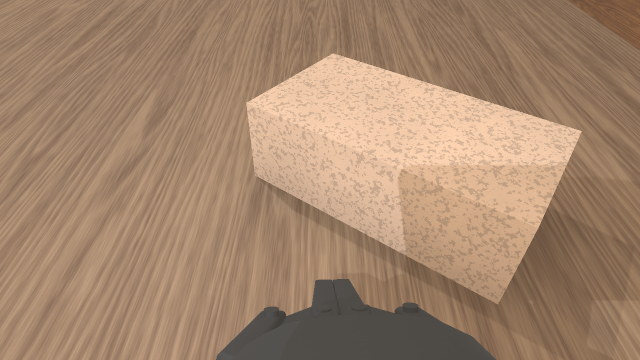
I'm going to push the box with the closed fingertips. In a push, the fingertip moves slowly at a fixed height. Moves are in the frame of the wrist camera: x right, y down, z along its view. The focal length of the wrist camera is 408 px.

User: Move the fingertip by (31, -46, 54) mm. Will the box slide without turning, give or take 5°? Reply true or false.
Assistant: true

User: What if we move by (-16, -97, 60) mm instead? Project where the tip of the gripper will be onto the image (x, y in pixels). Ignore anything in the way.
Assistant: (298, 86)

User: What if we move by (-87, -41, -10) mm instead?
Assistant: (91, 198)
